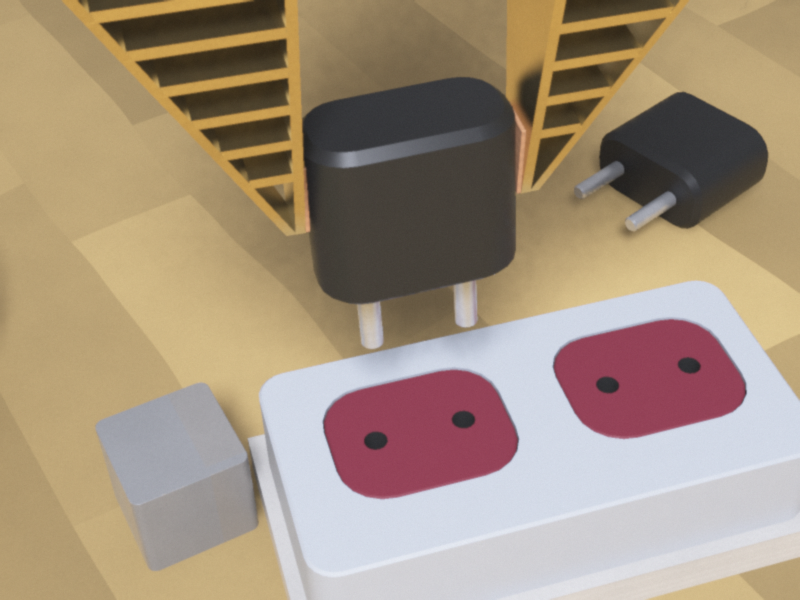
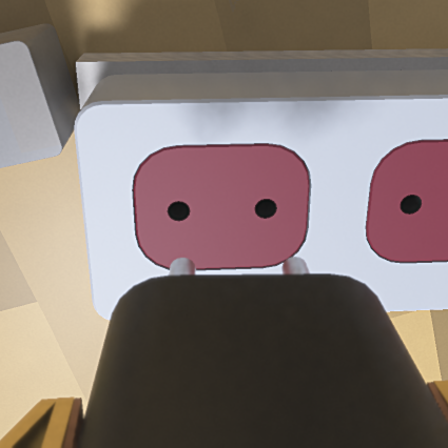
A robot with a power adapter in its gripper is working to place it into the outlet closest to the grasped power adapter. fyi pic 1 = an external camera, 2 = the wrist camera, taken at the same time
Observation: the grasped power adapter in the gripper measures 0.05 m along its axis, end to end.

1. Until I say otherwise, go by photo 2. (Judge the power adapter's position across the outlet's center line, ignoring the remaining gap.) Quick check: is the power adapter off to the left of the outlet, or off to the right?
It's off to the right.

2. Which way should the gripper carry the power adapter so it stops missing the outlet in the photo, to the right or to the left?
It should carry it to the left.

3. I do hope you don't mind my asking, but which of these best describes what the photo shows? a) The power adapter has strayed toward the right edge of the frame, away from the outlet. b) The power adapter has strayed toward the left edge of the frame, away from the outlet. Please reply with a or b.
a

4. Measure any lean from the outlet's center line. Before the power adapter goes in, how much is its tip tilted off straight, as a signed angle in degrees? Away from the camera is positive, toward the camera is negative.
+4°

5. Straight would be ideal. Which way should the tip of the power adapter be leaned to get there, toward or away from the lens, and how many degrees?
Toward the lens, 4°

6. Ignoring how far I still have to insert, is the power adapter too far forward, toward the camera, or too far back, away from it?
It's too far forward.
